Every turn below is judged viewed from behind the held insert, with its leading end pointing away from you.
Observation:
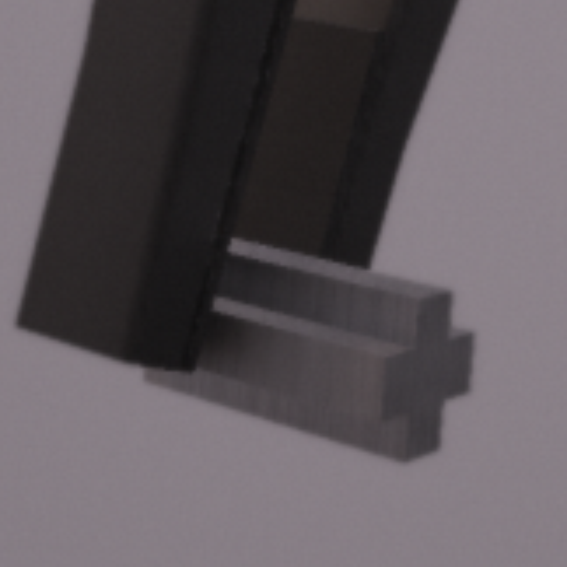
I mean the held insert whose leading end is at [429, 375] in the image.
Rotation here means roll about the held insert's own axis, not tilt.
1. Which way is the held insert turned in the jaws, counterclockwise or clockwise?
Clockwise
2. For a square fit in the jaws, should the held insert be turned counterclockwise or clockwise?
Counterclockwise
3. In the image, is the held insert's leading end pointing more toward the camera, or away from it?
Toward
